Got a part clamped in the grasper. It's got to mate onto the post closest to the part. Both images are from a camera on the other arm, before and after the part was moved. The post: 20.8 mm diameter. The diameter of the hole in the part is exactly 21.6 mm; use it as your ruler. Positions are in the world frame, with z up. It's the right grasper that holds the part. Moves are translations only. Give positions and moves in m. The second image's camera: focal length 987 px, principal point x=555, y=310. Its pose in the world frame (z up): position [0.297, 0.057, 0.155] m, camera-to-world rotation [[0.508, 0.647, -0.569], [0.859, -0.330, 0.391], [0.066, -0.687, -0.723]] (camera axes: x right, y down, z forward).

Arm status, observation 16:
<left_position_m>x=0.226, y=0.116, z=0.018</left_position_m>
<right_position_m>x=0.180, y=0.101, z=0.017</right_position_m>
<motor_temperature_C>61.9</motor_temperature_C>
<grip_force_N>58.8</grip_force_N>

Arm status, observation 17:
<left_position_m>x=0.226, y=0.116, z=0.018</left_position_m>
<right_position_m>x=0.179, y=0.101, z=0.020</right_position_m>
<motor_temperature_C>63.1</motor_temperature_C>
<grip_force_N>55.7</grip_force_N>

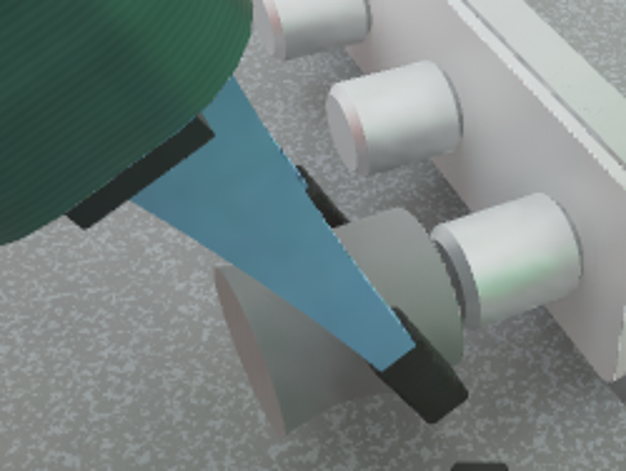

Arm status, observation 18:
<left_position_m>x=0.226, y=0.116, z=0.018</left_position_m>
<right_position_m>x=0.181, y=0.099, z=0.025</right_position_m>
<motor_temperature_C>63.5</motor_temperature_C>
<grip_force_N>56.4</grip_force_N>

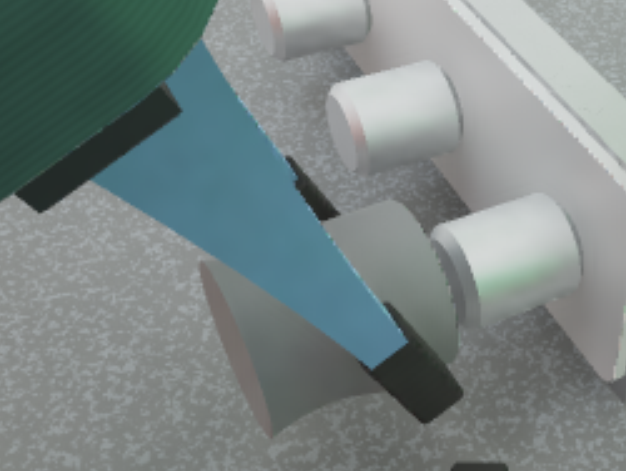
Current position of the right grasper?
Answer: x=0.181, y=0.099, z=0.025

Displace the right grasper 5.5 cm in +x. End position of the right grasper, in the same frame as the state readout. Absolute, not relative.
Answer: x=0.236, y=0.099, z=0.025
